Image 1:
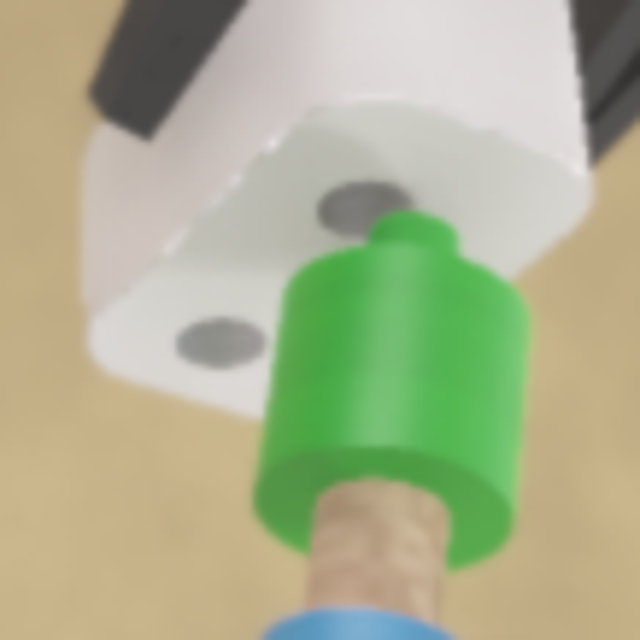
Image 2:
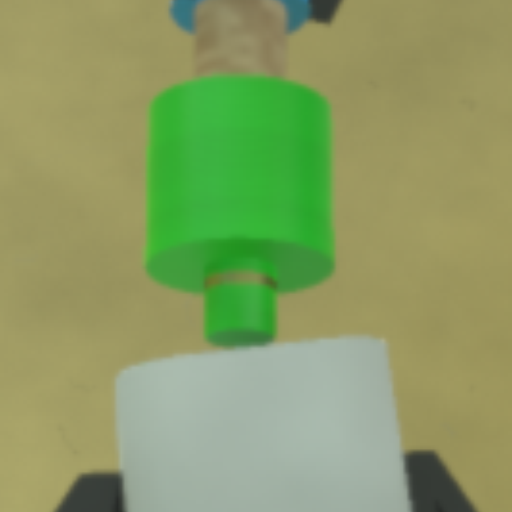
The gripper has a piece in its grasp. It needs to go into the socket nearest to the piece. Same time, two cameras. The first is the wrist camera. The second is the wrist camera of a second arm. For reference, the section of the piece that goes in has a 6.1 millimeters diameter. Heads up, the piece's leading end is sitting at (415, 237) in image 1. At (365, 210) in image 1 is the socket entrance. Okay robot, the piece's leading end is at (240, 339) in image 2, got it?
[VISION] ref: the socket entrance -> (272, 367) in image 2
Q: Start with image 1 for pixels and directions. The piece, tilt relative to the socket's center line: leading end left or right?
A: right
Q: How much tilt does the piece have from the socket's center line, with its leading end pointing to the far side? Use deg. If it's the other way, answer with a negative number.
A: 0
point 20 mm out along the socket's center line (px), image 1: (384, 475)
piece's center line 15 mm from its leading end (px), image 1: (392, 435)
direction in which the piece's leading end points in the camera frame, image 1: [0.07, -0.83, 0.55]
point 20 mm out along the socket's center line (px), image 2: (242, 141)
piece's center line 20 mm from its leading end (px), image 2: (240, 118)
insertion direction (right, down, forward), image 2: [0.14, 0.97, -0.22]
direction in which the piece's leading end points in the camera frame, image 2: [0.01, 0.94, -0.33]
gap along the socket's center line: 2.4 mm
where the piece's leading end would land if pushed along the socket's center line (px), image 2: (243, 367)
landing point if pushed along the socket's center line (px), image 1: (413, 208)
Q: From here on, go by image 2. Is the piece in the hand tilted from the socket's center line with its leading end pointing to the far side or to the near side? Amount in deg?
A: 6 degrees to the near side
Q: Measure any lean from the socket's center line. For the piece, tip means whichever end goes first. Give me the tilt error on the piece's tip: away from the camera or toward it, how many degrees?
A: Toward the camera, 6°
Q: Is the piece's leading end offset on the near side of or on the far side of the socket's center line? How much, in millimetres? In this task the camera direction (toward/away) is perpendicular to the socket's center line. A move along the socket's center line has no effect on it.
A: 2.0 mm to the near side
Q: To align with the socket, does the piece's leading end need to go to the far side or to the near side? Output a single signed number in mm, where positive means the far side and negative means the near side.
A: +2.0
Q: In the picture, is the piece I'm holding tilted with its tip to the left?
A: Yes
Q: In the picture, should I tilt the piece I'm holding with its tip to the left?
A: No
